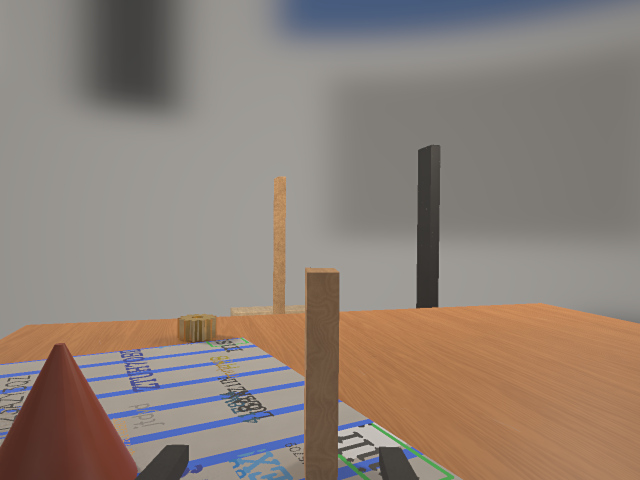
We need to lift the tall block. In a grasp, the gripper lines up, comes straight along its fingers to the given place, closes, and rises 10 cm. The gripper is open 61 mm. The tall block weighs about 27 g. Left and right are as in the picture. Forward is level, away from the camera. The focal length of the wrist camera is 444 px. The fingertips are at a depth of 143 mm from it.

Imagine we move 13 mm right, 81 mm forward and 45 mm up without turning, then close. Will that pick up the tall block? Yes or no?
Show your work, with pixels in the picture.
Open fingertips: (262, 284) and (383, 285)
Their height above the table: 97 mm
Way in: clear.
The fingers overlap it by 10 mm from their tips.
Width at the pads: 15 mm
Once gripped, the pads press on it head-on.
Weight: about 27 g
Center of mass: (320, 371)
The pads can hold that.
Answer: Yes

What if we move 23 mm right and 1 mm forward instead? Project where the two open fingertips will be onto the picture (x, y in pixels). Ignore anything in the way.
(260, 451) and (449, 453)

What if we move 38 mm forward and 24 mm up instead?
(216, 348) and (367, 349)

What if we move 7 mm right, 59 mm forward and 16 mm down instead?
(243, 423) and (377, 425)

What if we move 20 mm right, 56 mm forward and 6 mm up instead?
(271, 377) and (407, 378)
